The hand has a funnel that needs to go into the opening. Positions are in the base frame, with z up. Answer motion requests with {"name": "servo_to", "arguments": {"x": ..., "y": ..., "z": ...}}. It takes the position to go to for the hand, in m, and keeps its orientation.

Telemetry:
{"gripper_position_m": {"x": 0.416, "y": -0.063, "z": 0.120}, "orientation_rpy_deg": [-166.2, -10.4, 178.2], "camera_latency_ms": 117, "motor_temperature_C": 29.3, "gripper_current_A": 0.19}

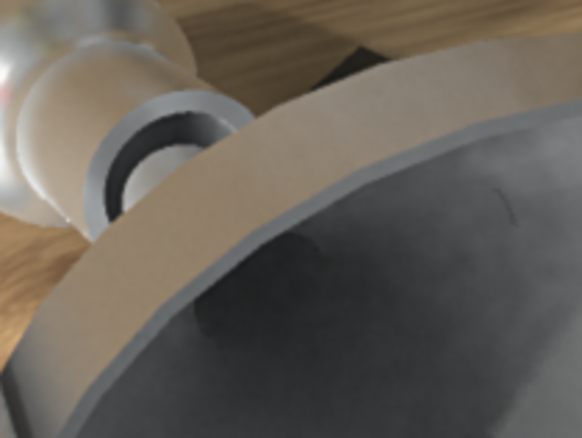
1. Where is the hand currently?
{"x": 0.416, "y": -0.063, "z": 0.120}
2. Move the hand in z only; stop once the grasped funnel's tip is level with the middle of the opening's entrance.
{"name": "servo_to", "arguments": {"x": 0.416, "y": -0.063, "z": 0.116}}
